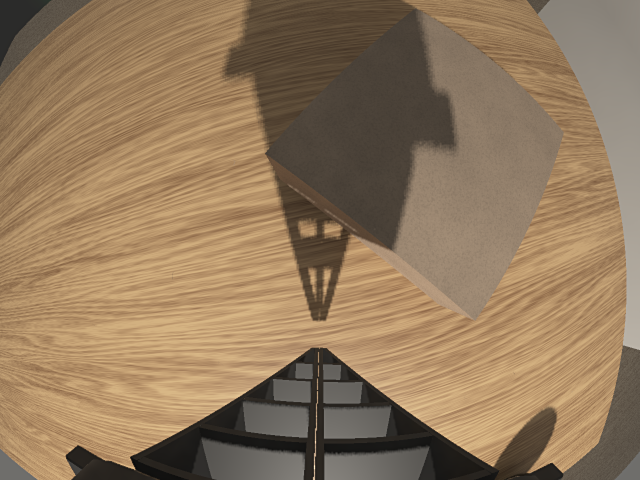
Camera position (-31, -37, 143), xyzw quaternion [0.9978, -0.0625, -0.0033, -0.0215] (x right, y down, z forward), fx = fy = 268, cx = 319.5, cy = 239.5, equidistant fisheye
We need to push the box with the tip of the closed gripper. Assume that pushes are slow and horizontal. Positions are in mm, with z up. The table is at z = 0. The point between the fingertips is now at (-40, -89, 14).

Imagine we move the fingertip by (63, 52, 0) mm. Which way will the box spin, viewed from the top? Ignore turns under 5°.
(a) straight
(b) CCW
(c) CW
b

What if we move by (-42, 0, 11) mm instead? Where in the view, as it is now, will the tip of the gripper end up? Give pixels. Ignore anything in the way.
(233, 368)
